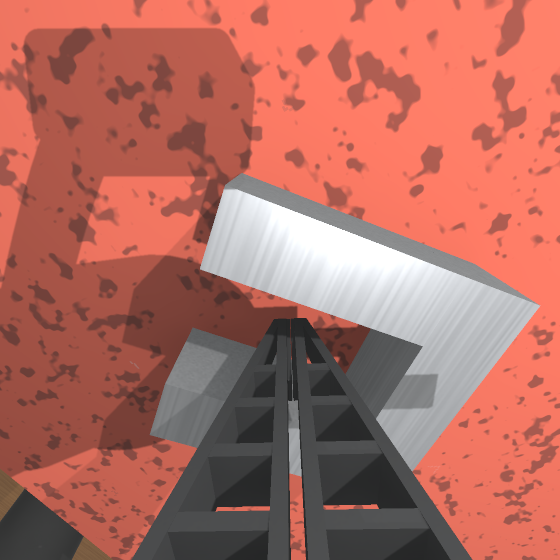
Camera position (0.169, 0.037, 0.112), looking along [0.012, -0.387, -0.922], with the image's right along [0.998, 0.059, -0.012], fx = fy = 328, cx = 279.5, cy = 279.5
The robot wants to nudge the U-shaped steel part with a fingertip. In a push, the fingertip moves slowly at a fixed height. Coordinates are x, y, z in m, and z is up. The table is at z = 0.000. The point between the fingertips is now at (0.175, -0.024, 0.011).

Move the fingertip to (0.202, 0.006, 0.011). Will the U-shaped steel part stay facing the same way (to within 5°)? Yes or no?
No
